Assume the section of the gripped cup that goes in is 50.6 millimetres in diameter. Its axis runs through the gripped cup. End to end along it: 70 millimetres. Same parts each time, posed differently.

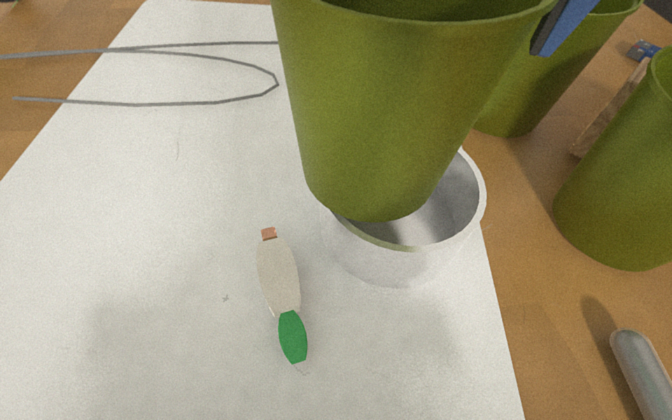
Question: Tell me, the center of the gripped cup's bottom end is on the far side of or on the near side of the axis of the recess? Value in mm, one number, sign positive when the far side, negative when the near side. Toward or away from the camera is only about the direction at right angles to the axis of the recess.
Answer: 0.4

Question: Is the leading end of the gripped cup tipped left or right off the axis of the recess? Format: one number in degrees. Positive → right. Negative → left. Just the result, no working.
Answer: 0

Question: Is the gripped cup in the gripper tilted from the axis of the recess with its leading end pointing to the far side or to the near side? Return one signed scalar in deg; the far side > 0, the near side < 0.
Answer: 0

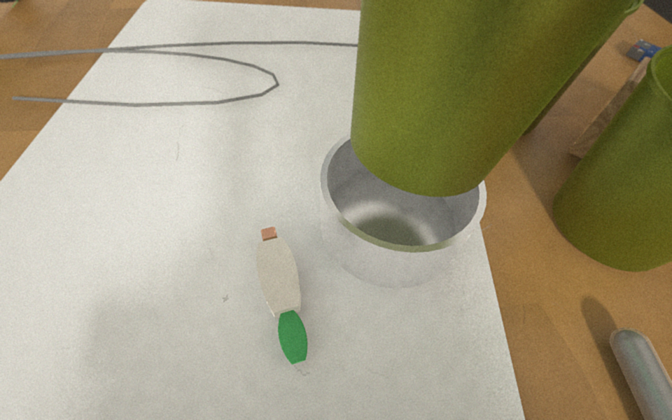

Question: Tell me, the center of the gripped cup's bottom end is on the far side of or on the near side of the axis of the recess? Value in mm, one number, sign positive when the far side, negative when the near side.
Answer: 6.4

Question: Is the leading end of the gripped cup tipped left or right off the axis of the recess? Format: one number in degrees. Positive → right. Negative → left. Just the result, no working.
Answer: -3

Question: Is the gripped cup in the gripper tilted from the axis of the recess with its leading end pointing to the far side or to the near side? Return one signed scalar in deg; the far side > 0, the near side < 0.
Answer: -5
